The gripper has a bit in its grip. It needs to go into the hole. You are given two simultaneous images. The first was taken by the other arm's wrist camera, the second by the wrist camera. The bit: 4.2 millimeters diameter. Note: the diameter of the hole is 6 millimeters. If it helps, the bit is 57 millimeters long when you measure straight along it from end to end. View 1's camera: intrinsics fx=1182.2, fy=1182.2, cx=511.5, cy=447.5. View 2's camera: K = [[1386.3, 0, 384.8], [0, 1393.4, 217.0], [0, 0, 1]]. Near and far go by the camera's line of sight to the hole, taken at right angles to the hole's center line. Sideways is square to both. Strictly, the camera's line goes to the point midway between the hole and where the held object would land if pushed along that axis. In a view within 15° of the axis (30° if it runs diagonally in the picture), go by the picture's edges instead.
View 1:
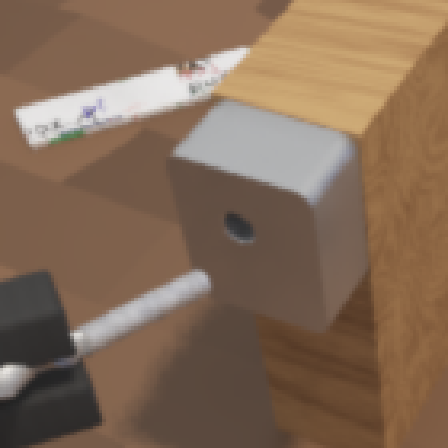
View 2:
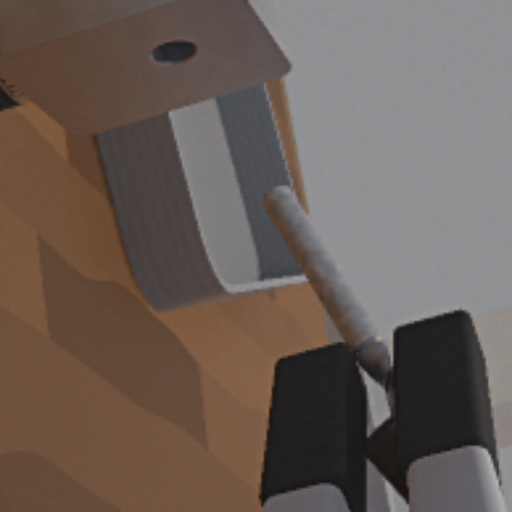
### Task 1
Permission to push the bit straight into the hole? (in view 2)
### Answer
Not yet. Tilt the bit's tail end 17° left and 13° to the far side, pivoting on its leading end. Shift the bit 0.009 m left and 0.004 m to the near side. Then guide it straight in.
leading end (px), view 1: [201, 282]
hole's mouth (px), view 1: [238, 228]
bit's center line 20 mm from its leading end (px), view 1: [110, 328]
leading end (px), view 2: [275, 194]
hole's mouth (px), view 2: [174, 53]
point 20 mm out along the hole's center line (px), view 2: [199, 192]
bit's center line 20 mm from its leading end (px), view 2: [347, 312]
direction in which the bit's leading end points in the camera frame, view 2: [-0.48, -0.73, 0.49]
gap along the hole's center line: 0.020 m
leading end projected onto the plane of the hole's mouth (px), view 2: [247, 56]
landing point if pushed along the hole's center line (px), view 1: [265, 202]
